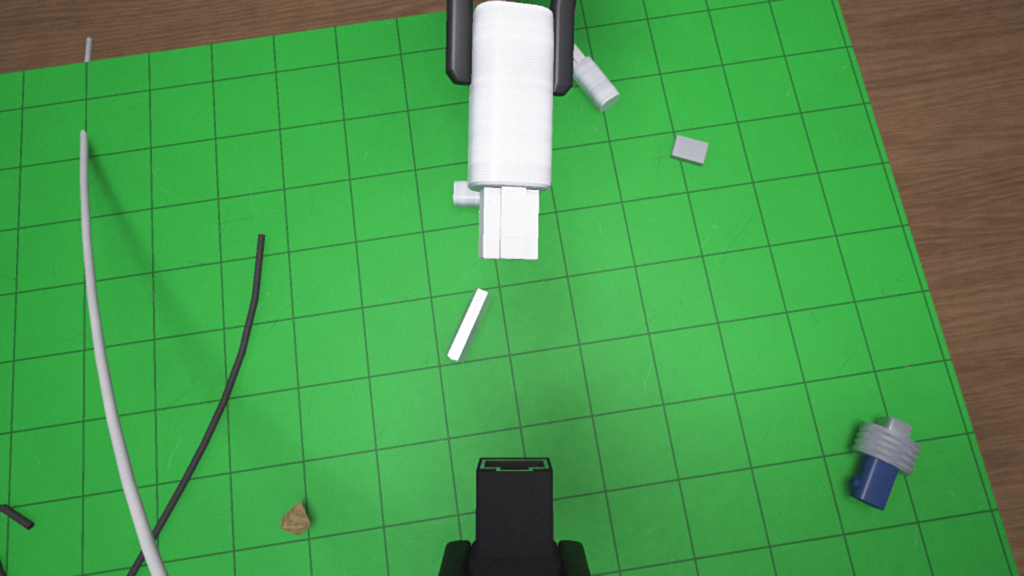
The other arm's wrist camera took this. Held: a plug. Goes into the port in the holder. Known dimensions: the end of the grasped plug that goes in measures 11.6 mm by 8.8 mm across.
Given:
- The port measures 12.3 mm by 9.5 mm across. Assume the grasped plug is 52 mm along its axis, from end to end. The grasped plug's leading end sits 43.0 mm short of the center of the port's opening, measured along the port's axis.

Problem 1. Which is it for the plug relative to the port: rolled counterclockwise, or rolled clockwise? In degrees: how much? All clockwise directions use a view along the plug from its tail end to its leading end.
Counterclockwise, 12 degrees

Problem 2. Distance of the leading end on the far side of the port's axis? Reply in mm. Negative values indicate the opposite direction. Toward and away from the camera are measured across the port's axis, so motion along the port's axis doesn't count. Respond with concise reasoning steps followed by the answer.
Leading end at [507, 259], port at [514, 464]
Gap along the axis ≈ 43.0 mm
Pushed straight in, it lands at [507, 463]
Its miss has a component of 0.2 px away from the camera
Scale that way ≈ 0.99 px/mm
Offset = 0.2 / 0.99 = 0.2 mm
=> 0.2

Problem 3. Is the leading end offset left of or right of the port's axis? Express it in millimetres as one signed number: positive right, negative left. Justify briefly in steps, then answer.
Leading end at [507, 259], port at [514, 464]
Gap along the axis ≈ 43.0 mm
Pushed straight in, it lands at [507, 463]
Its miss has a component of 7.4 px left
Scale that way ≈ 4.8 px/mm
Offset = 7.4 / 4.8 = 1.5 mm
=> -1.5

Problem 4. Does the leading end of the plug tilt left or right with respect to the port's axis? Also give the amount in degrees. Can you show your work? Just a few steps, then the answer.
Leading end at [507, 259]
50 mm back along its center line: [511, 26]
If it were straight, that would be at [507, 37]
The difference has a component of 4.4 px right
At about 4.57 px/mm, that's 4.4 / 4.57 = 1.0 mm
Its tail end leans asin(1.0 / 50) = 1° that way, so its leading end points left
=> Left, 1 degree

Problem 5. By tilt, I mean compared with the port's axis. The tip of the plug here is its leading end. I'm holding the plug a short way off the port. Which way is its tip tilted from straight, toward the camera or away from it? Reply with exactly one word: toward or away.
away

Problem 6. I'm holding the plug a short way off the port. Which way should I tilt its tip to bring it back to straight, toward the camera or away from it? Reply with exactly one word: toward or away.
toward

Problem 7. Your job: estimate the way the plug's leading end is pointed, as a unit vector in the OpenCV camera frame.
[-0.02, 1.00, 0.01]

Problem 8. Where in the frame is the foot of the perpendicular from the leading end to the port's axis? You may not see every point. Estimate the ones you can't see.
[514, 259]
